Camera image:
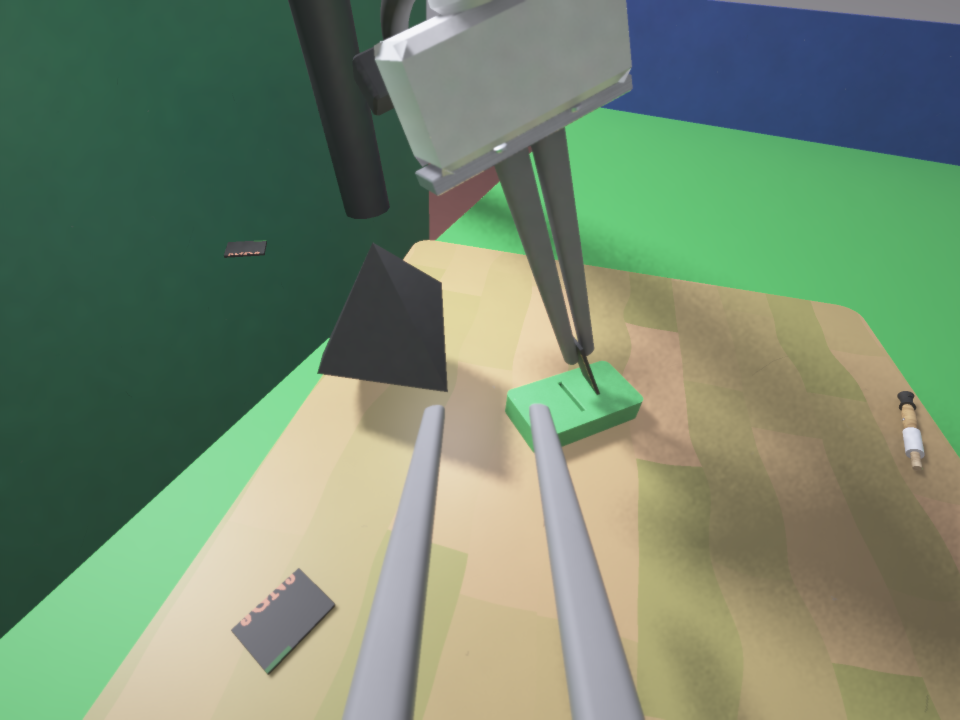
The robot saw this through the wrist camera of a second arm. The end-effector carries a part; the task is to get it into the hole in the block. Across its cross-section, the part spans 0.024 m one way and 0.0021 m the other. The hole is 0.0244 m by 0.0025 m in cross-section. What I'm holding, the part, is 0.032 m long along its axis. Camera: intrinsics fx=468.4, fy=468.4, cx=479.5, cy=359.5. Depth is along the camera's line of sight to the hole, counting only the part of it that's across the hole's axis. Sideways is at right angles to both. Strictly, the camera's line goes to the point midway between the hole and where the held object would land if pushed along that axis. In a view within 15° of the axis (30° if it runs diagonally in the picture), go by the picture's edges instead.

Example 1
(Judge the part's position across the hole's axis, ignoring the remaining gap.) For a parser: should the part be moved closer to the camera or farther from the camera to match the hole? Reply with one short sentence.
It should be moved closer to the camera.
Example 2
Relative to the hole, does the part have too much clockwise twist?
Yes.
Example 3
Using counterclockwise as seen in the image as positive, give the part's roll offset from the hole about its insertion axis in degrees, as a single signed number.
-15
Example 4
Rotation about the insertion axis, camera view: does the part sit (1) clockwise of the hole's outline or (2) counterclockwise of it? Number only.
1
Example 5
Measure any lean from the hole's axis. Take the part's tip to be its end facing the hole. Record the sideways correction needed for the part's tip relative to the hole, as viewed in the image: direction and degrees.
Left, 29°
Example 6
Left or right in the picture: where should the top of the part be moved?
Right
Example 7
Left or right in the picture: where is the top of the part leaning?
Left
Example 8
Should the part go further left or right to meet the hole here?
left
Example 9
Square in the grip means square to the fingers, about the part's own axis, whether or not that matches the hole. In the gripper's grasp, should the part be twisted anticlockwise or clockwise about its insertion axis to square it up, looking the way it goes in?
Anticlockwise
